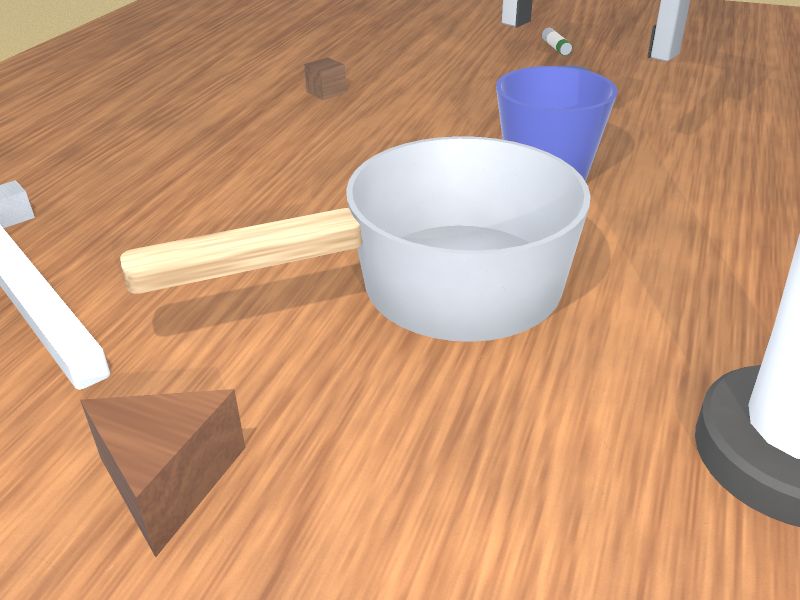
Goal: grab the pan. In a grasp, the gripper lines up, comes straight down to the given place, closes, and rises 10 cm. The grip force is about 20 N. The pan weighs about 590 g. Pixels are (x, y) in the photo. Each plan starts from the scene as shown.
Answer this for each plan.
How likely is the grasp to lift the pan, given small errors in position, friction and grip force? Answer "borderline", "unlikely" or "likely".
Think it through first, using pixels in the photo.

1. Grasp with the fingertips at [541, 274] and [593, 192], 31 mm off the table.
Way in: a finger hits the pan at [552, 239].
Answer: unlikely

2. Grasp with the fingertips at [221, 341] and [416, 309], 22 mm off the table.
Way in: a finger hits the pan at [418, 247].
Answer: unlikely
